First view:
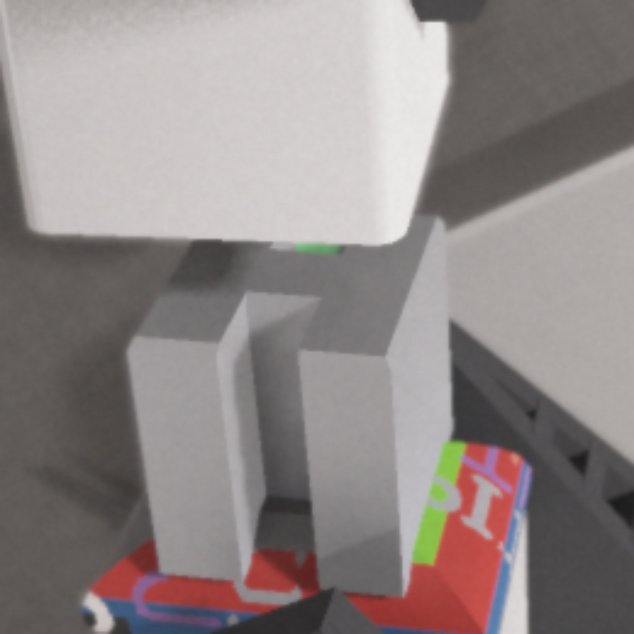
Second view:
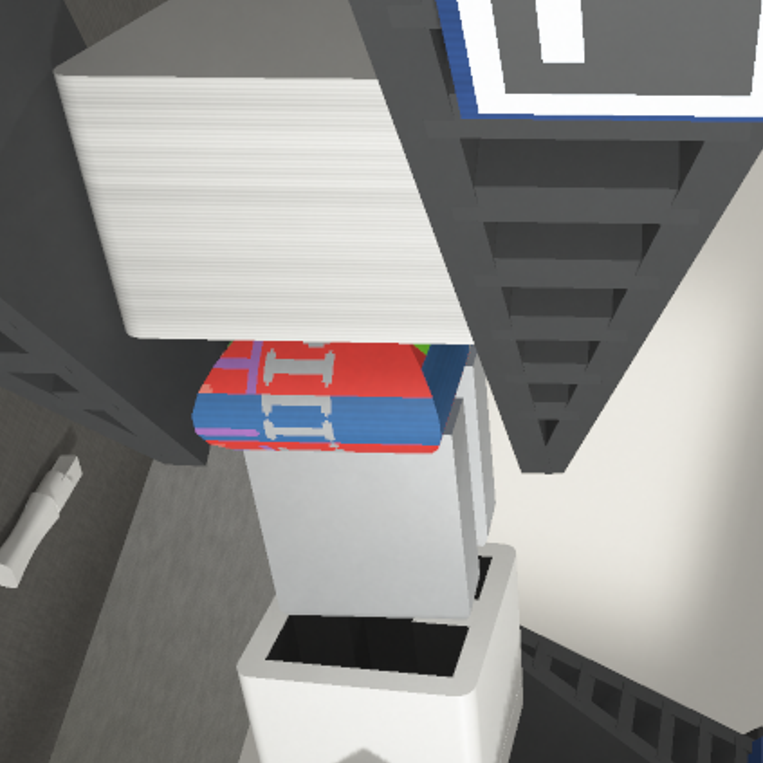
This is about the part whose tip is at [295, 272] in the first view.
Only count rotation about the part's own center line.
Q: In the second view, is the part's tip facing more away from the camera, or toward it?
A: Away
